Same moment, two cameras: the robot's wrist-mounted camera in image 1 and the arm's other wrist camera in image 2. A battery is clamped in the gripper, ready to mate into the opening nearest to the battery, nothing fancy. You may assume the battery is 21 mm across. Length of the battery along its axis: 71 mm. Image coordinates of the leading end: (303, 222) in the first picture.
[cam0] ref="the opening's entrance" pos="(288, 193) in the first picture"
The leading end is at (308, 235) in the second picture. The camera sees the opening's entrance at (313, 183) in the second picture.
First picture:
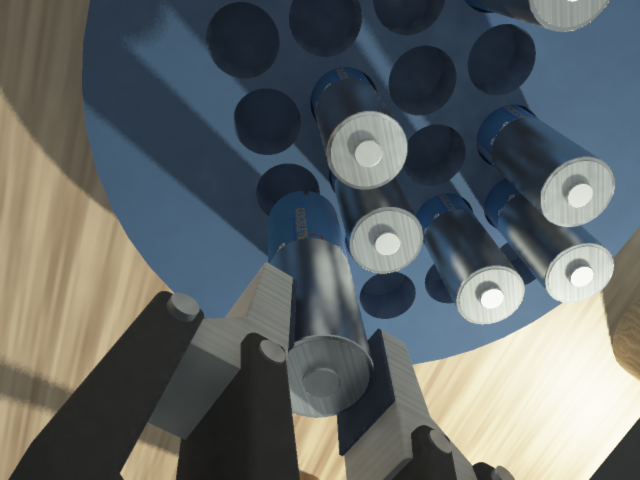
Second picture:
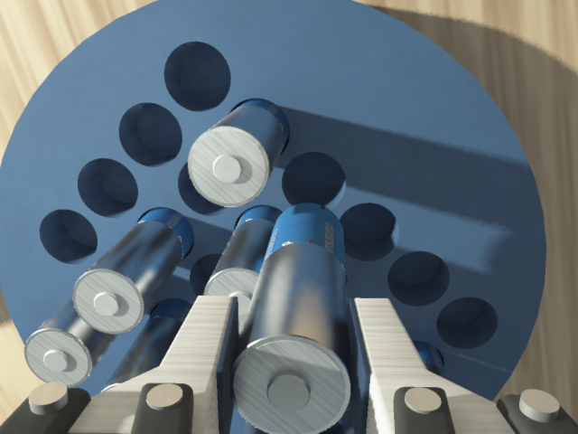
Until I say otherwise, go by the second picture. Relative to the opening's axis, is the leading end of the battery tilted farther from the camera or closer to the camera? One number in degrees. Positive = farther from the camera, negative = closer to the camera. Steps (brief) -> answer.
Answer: If it were straight, the battery would be seen about 22° from end-on
It's seen about 22° from end-on
Its tail end leans 22 - 22 = 0°
Final answer: 0
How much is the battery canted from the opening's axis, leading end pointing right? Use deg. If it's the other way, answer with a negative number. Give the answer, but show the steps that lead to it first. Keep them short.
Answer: Leading end at (308, 235)
50 mm back along its center line: (297, 325)
If it were straight, that would be at (297, 325)
The difference has a component of 0.0 px right
At about 4.89 px/mm, that's 0.0 / 4.89 = 0.0 mm
Its tail end leans asin(0.0 / 50) = 0° that way
Final answer: 0
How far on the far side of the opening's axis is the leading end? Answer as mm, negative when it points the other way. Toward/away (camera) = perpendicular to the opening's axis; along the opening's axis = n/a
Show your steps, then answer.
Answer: The second picture: leading end at (308, 235), opening at (313, 183)
The first picture: leading end at (303, 222), opening at (288, 193)
Let g be the gap along the axis, d the offset away from the second picture's camera, and s the offset to the right in the second picture
s ≈ 0.4 mm
In the second picture it looks 15.6 mm out along the axis: 0.27 g + 0.96 d = 15.6
In the first picture it looks 8.9 mm out along the axis: 0.39 g - 0.68 d - 0.62 s = 8.9
Solving: g = 34.7 mm, d = 6.5 mm
Final answer: 6.5
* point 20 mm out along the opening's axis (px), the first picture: (289, 217)
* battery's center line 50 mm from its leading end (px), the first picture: (314, 318)
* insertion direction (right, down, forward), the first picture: [-0.08, -0.47, 0.88]
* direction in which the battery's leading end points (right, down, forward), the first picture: [-0.08, -0.47, 0.88]
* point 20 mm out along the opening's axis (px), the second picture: (311, 200)
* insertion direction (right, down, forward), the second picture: [0.08, -0.34, 0.94]
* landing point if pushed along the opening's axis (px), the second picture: (312, 200)
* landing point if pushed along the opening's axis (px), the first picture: (298, 180)
